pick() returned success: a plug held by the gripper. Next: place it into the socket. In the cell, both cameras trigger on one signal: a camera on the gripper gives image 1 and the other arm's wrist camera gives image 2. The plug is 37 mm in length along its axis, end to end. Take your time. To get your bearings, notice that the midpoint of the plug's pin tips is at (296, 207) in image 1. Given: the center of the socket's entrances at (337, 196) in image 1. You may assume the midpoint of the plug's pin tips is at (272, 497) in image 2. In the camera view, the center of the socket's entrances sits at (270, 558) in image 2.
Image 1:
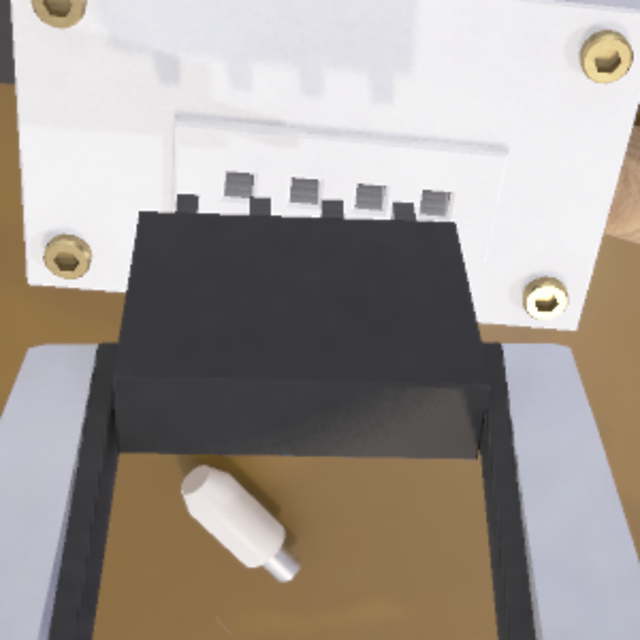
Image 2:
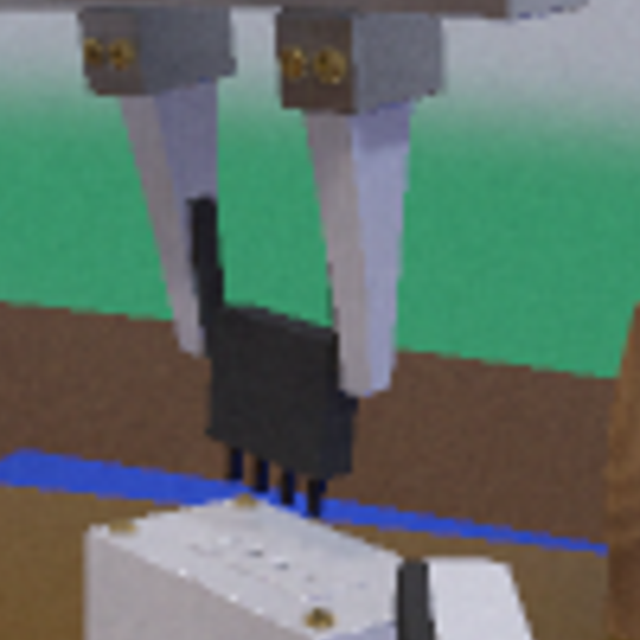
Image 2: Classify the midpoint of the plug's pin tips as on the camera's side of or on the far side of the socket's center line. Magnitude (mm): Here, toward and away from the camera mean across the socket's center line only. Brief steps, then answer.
Image 2: leading end at (272, 497), socket at (270, 558)
Image 1: leading end at (296, 207), socket at (337, 196)
Let g be the gap along the axis, d the offset away from image 2's camera, and s the offset to the right in image 2
s ≈ -0.3 mm
In image 2 it looks 12.2 mm out along the axis: 0.94 g + 0.34 d = 12.2
In image 1 it looks 1.3 mm out along the axis: 0.51 g - 0.64 d - 0.58 s = 1.3
Solving: g = 10.6 mm, d = 6.7 mm
Answer: Far side, 6.7 mm
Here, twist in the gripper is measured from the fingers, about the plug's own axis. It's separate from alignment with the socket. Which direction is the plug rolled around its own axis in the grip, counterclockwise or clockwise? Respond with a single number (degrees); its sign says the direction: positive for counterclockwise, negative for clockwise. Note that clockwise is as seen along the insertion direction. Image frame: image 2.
-4
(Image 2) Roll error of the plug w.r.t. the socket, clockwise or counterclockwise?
Counterclockwise
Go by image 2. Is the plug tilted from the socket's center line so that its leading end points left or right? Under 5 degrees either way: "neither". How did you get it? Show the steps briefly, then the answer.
Leading end at (272, 497)
30 mm back along its center line: (284, 354)
If it were straight, that would be at (280, 352)
The difference has a component of 4.3 px right
At about 5.09 px/mm, that's 4.3 / 5.09 = 0.8 mm
Its rear end leans asin(0.8 / 30) = 2° that way, so its leading end points left
Answer: neither
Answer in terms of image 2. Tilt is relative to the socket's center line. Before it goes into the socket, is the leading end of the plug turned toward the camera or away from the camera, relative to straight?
away
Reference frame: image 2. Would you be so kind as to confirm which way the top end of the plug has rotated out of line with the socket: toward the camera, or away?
Toward
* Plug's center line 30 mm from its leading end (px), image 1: (300, 374)
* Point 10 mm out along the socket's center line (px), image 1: (337, 240)
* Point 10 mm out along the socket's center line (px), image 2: (273, 510)
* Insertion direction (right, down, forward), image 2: [-0.05, 0.94, 0.35]
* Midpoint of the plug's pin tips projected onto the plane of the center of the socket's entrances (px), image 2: (269, 547)
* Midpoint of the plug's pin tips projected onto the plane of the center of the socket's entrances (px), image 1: (298, 161)
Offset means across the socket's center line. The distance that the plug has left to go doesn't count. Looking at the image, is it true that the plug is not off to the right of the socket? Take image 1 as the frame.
Yes
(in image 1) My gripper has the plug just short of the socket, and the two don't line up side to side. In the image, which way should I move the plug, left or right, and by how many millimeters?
Right, 4.8 mm
